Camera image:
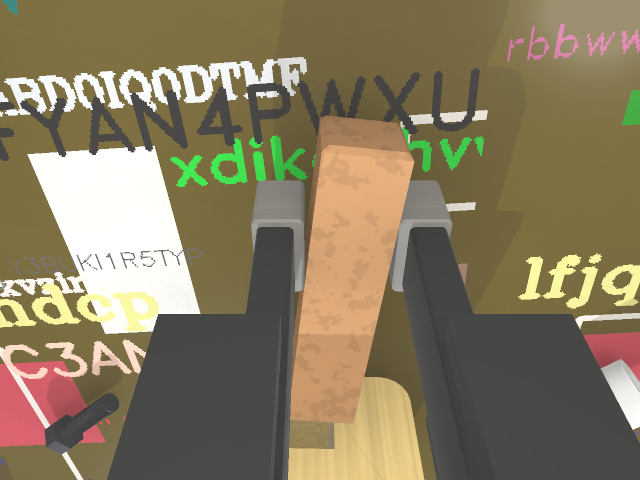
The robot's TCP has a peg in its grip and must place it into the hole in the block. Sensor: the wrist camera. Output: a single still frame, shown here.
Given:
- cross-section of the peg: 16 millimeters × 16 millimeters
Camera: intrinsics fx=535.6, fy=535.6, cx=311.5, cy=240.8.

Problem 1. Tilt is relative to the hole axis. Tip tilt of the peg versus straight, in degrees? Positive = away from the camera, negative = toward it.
-3°

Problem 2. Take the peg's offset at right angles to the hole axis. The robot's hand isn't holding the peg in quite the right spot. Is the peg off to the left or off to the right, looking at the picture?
It's off to the right.

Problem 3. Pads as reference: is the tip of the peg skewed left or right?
Left

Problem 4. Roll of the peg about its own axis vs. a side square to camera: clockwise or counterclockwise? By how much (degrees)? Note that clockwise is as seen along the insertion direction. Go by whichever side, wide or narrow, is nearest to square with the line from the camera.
Counterclockwise, 9°

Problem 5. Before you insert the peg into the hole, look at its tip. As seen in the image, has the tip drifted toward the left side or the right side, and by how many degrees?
The left side, 4 degrees

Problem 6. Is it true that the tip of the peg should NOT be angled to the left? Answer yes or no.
yes

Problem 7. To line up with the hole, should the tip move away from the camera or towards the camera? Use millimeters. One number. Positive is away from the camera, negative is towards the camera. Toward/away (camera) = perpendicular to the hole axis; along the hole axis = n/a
-0.4
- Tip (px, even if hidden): [319, 398]
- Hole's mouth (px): [301, 419]
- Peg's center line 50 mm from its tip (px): [347, 234]
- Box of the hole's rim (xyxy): [267, 392, 334, 449]
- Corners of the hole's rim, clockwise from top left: [271, 392], [332, 393], [334, 449], [267, 447]
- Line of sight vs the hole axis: 35°
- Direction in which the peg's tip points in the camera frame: [-0.11, 0.83, 0.55]
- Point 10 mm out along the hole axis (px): [302, 395]
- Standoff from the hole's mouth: 8.8 mm
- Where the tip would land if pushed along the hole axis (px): [318, 418]
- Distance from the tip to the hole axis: 4.4 mm
